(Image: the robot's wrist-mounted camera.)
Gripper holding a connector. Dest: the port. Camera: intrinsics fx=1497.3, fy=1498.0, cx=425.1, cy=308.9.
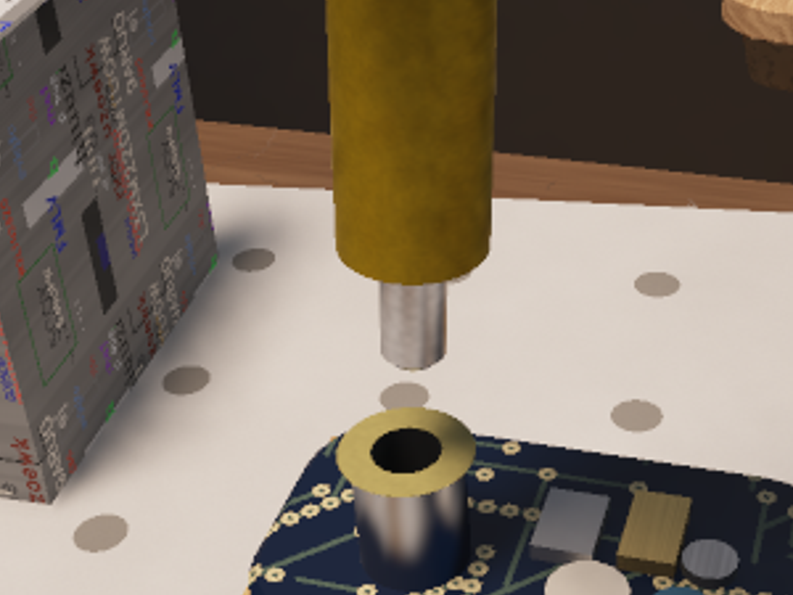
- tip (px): x=413, y=357
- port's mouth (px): x=406, y=450
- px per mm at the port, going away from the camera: 7.3
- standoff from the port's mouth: 10 mm
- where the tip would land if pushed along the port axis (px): x=422, y=452
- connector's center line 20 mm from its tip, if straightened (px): x=395, y=143
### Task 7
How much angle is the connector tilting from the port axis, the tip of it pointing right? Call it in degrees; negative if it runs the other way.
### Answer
-4
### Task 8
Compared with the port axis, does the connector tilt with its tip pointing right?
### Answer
no
